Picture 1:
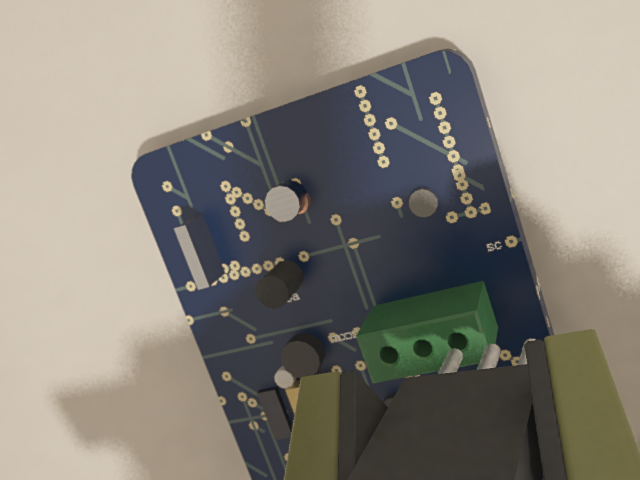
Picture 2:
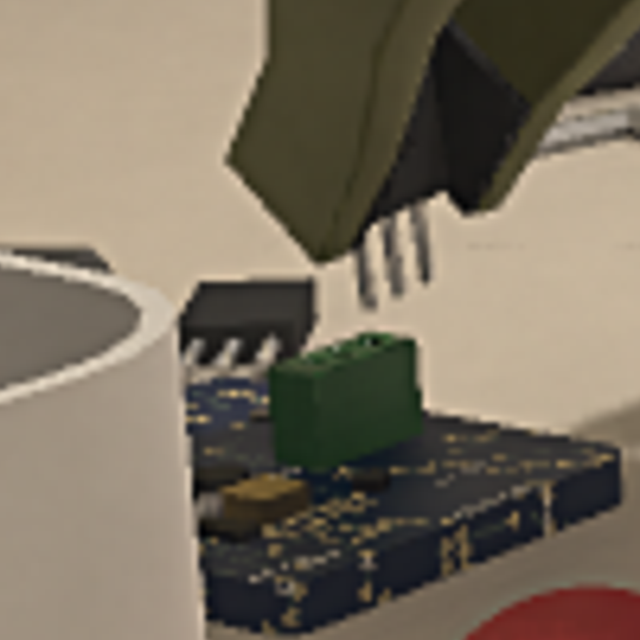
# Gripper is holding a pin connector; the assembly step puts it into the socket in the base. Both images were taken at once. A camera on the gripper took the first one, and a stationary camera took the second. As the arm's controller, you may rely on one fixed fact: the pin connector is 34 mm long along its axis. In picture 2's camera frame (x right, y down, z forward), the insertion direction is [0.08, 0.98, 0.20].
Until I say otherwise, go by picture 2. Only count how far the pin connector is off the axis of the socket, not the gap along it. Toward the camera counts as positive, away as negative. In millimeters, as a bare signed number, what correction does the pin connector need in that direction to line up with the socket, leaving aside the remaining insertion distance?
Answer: 7
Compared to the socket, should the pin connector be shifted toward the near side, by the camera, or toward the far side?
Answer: Toward the near side, 7 mm.
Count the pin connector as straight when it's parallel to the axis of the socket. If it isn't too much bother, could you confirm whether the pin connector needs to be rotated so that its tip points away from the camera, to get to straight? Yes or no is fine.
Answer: No
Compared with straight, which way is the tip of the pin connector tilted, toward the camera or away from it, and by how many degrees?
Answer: Away from the camera, 4°
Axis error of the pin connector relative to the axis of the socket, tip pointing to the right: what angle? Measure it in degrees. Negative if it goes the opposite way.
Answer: 4
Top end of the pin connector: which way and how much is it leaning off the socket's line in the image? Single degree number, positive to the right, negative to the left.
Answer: -4°
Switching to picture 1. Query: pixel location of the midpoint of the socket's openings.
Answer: (422, 349)
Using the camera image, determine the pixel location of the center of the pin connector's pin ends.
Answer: (492, 350)
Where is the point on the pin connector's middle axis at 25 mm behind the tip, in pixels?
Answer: (451, 462)
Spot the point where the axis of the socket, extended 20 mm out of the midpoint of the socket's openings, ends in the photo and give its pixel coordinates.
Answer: (394, 424)
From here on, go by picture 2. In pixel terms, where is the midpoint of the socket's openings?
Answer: (341, 351)
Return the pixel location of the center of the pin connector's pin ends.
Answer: (399, 294)
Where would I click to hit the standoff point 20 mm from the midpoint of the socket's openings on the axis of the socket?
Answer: (327, 188)
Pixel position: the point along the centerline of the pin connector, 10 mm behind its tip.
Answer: (387, 216)
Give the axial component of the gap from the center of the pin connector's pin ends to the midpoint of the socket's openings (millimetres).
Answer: 5 mm
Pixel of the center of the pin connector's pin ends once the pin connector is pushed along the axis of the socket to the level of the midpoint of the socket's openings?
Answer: (402, 330)
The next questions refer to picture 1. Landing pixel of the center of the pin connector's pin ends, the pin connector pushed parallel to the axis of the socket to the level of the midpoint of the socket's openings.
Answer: (495, 336)
